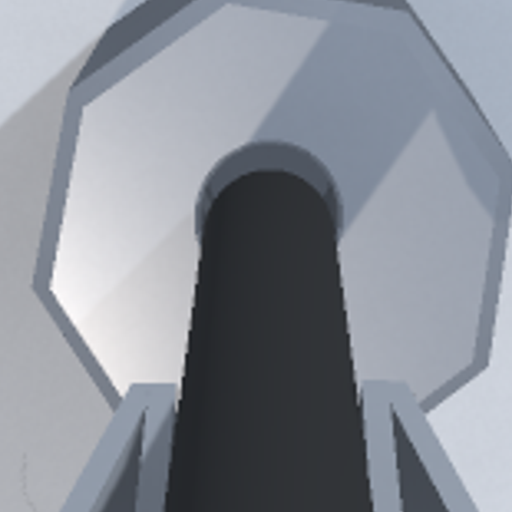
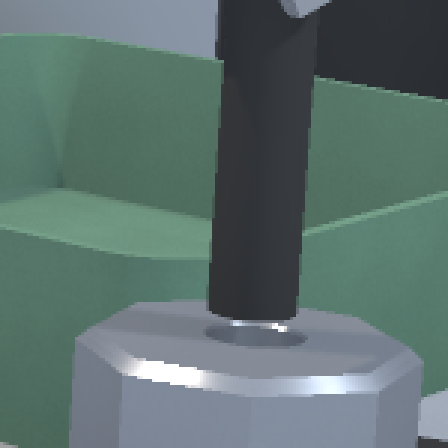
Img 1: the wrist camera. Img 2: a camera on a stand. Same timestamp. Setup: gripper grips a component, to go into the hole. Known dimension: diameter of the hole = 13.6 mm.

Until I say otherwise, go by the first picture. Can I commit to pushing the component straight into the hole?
Not yet. Shift the component 1 mm toward the top of the picture. Then slide it straight in.
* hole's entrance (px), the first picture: x=269, y=217
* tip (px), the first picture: x=268, y=238
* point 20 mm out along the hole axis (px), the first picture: x=268, y=281
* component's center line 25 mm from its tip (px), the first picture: x=268, y=327
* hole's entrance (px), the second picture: x=255, y=334
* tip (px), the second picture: x=251, y=310
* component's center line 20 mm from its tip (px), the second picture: x=261, y=171
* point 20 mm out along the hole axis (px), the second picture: x=265, y=196
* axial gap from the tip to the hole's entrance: 4 mm
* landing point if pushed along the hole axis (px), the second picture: x=249, y=335
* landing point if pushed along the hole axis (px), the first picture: x=268, y=227
